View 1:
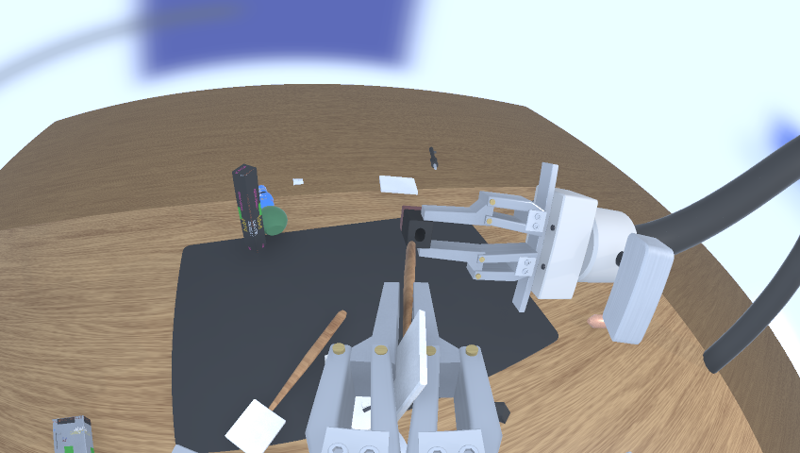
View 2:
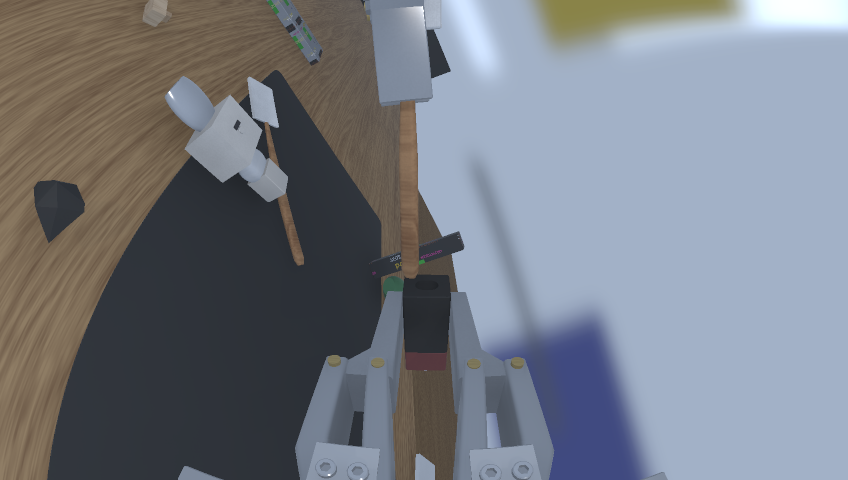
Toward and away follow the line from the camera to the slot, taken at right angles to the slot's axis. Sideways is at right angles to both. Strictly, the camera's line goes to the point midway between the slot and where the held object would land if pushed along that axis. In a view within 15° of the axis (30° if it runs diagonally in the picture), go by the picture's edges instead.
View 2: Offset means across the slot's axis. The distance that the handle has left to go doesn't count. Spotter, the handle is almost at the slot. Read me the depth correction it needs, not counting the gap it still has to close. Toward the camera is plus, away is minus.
+6.3 mm
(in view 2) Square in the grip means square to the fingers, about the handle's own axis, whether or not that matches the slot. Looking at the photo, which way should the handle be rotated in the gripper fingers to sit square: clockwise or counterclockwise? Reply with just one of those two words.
counterclockwise
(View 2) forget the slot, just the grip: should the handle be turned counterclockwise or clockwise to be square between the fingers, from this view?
counterclockwise
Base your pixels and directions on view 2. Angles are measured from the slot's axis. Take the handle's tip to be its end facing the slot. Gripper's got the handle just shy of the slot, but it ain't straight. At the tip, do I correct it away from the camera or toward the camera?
Away
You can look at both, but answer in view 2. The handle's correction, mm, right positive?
7.7 mm
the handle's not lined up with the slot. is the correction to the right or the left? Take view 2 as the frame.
to the right
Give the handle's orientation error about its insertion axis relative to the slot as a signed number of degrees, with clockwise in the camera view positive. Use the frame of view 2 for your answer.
18°
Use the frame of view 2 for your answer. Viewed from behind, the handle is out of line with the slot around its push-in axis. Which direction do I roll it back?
Counterclockwise
